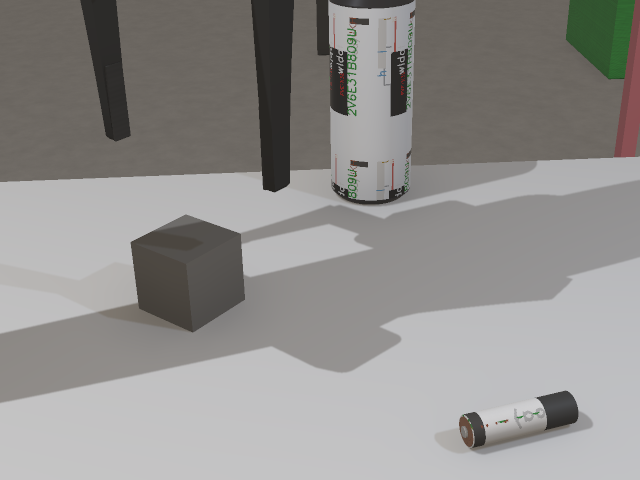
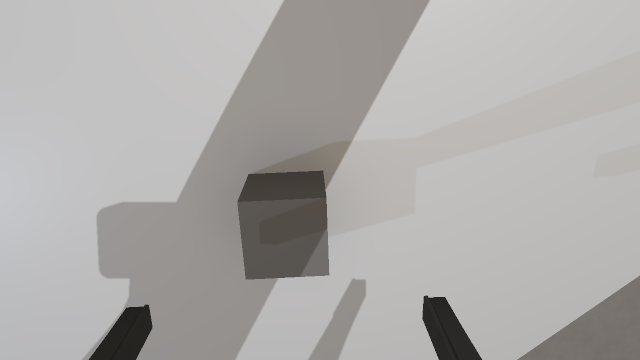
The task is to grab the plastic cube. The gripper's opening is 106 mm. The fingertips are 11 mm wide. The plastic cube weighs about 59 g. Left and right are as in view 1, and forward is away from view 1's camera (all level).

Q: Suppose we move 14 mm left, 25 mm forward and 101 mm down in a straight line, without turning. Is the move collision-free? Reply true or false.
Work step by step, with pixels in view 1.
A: Path of the gripper's tip: (192, 161) to (187, 304)
Height above the table: 79 mm to -22 mm
After 82 mm, a finger hits the table at (118, 253).
Answer: false
